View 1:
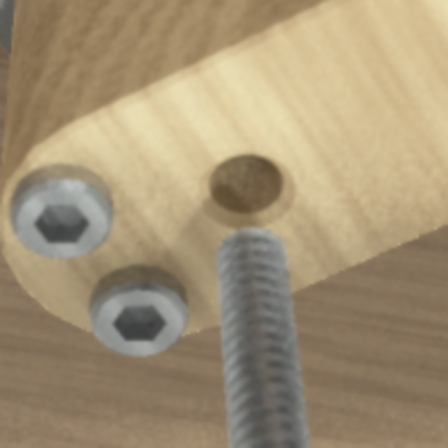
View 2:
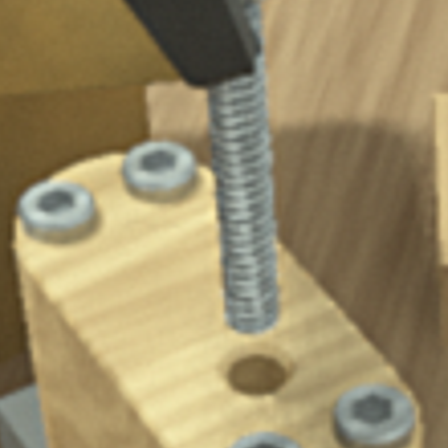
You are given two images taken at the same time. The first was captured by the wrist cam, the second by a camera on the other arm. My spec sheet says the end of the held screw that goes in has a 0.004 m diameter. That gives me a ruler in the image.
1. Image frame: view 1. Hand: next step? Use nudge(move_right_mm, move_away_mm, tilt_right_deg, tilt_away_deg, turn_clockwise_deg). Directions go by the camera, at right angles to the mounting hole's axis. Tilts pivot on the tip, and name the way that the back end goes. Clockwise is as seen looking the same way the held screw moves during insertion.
nudge(0.1, 0.0, 0, 0, 0)
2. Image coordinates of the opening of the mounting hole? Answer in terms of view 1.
(246,191)
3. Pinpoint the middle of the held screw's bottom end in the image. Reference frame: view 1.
(251,252)
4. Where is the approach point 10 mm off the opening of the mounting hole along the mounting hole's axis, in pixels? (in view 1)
(258,317)
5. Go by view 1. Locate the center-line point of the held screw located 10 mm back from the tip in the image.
(264,388)
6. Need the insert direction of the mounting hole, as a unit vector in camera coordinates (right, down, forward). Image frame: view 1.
[-0.02, -0.49, 0.87]
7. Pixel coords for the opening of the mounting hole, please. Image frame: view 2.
(256,369)
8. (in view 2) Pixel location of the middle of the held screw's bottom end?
(252,318)
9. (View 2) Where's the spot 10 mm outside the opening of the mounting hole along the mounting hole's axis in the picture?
(248,264)
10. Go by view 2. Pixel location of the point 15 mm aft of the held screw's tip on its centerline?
(240,151)
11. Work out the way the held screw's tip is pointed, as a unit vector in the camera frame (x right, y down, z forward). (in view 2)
[0.02, 0.70, 0.72]
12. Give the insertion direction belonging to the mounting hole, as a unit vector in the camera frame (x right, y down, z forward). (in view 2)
[0.02, 0.70, 0.72]
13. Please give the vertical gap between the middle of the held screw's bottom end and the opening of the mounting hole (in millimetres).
5
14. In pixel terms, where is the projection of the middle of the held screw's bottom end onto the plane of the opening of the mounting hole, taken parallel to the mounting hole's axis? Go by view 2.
(255,369)
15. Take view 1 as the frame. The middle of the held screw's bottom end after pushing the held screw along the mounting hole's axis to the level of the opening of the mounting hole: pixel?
(245,191)
